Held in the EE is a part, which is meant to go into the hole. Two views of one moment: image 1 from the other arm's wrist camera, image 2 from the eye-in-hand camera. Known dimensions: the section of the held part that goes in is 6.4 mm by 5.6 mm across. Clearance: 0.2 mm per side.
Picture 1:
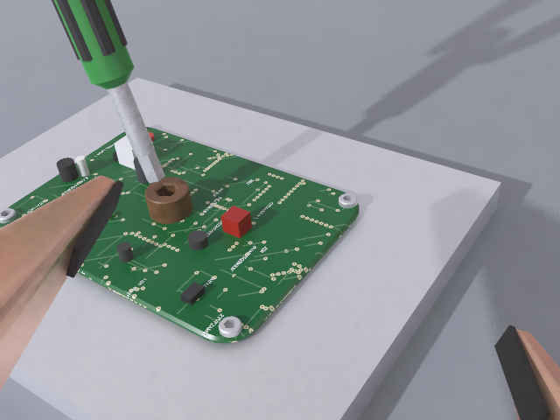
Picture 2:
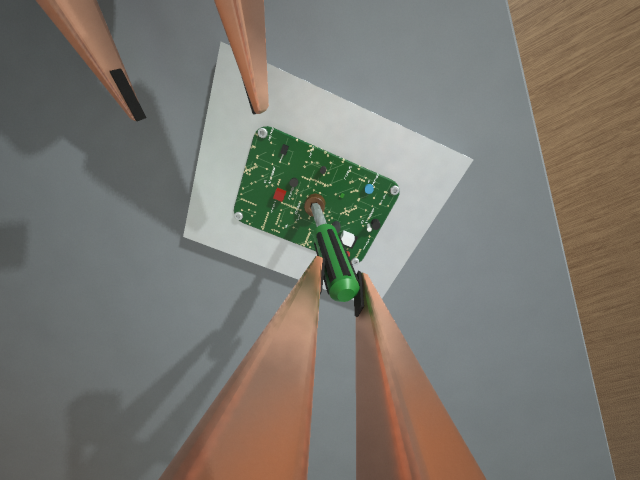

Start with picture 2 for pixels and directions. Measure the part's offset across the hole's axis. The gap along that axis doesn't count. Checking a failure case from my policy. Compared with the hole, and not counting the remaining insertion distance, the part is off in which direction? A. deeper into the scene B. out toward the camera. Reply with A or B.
B
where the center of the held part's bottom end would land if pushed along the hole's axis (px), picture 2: (316, 203)
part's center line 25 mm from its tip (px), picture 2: (321, 224)
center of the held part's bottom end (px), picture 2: (315, 206)
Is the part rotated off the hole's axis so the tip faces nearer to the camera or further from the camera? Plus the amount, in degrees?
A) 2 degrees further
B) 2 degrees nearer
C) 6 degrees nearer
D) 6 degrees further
B
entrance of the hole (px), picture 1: (166, 189)
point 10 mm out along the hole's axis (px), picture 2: (313, 212)
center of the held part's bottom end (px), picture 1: (156, 179)
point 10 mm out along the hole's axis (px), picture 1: (161, 164)
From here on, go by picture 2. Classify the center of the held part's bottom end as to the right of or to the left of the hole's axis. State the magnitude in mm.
0.5 mm right
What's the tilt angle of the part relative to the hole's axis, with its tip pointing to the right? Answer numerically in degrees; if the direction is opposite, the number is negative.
-15
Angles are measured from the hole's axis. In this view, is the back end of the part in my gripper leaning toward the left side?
No
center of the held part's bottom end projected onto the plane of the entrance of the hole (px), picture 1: (160, 194)
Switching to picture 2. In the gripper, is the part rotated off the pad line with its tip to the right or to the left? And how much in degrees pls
15 degrees left
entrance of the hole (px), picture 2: (314, 207)
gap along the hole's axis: 6.1 mm
